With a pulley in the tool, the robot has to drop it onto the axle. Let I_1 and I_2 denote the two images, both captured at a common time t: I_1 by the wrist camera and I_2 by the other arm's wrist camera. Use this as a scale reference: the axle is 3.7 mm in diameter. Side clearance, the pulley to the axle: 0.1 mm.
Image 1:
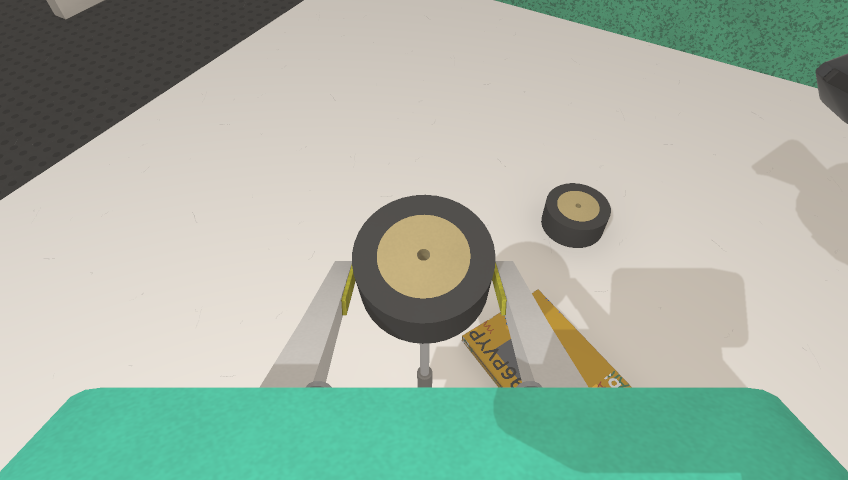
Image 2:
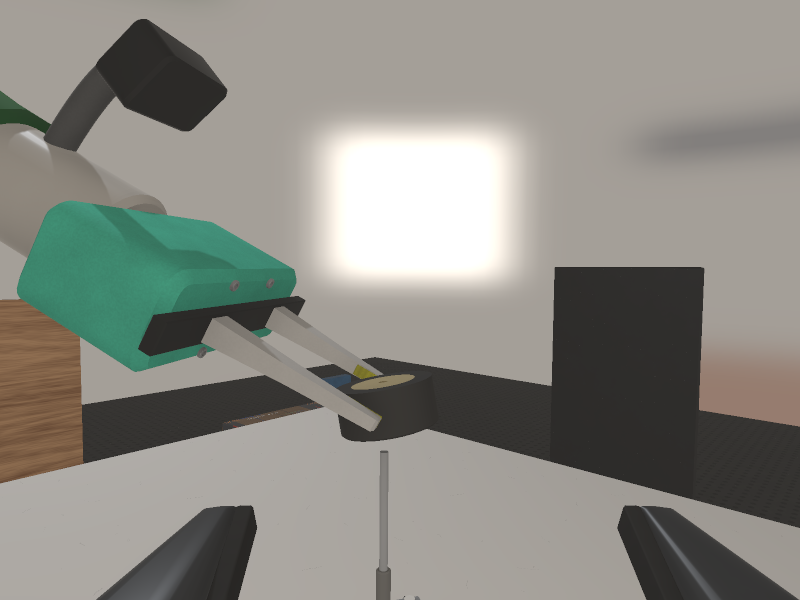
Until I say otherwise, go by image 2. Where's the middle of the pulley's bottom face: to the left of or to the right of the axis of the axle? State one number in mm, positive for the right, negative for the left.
3
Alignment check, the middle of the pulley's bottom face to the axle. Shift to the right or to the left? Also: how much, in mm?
3 mm left
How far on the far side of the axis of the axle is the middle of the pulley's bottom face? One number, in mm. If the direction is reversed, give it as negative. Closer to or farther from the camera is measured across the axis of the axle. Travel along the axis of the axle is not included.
-1
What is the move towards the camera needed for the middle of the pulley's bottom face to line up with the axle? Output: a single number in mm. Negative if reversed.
-1
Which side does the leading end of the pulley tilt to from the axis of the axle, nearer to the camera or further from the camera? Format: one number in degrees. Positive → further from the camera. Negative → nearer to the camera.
-3
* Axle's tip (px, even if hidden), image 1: (424, 306)
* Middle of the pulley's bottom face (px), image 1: (424, 281)
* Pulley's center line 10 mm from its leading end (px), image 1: (423, 268)
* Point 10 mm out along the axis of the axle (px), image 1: (424, 290)
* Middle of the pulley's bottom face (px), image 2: (390, 426)
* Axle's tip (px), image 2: (384, 451)
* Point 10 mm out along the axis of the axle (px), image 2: (384, 429)
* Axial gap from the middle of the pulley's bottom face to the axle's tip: 11 mm
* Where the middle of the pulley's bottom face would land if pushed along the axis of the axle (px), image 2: (390, 452)
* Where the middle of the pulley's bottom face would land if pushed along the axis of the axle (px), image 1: (424, 299)
